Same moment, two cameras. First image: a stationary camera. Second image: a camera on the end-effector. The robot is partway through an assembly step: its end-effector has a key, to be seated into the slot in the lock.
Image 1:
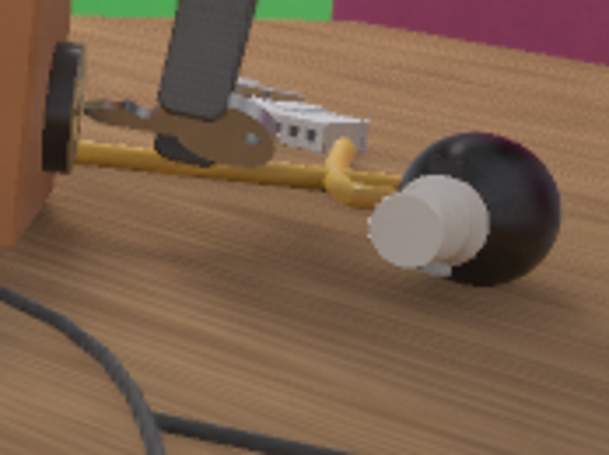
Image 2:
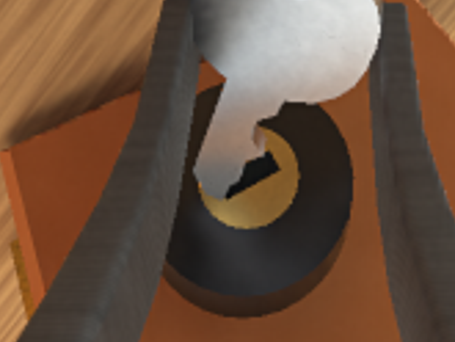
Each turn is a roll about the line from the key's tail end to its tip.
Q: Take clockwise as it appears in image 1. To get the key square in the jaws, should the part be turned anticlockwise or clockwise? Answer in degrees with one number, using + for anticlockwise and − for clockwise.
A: 10

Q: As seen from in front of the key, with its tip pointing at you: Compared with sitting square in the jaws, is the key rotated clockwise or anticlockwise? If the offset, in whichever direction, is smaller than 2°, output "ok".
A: Anticlockwise

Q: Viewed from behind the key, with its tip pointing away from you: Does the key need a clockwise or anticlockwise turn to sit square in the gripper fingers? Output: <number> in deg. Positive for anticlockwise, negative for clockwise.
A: 10
